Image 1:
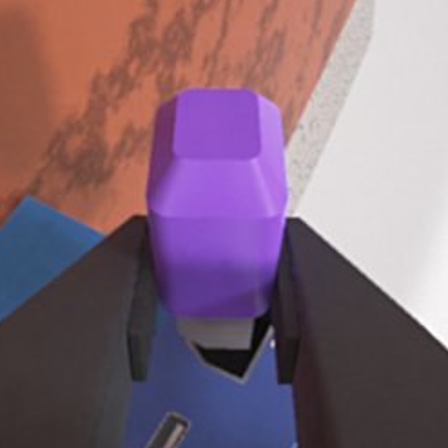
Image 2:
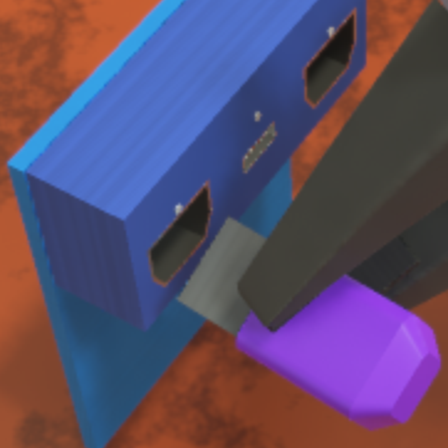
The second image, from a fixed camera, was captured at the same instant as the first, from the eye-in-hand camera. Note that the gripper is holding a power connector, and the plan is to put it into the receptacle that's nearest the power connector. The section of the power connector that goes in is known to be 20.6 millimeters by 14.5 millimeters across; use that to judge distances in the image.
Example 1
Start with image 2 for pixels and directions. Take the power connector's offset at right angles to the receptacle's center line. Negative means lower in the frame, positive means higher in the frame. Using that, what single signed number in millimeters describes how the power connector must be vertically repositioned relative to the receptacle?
+2.1 mm
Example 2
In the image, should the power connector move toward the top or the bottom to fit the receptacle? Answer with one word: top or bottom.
top
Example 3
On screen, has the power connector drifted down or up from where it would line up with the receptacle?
Down
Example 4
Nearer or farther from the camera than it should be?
farther
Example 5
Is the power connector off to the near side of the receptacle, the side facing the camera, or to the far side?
far
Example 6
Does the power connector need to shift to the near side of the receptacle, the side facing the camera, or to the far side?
near
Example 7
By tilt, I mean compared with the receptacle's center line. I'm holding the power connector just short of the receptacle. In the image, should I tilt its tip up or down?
Down
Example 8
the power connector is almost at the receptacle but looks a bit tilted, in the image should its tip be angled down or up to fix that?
its tip should be angled down.
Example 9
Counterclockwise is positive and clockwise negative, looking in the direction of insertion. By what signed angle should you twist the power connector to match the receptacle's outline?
-27.3°
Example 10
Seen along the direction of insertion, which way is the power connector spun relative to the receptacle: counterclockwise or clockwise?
It's spun counterclockwise.
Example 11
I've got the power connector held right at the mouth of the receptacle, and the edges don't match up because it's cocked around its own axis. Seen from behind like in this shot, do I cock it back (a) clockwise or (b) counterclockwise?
a
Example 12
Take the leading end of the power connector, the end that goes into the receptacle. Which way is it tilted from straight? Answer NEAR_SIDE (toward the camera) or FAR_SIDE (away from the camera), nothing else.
FAR_SIDE
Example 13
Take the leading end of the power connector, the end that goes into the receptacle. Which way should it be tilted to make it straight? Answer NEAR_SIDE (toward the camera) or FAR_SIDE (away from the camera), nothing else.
NEAR_SIDE
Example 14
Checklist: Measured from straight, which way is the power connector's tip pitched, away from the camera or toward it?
The tip is pitched 5.1° away from the camera.
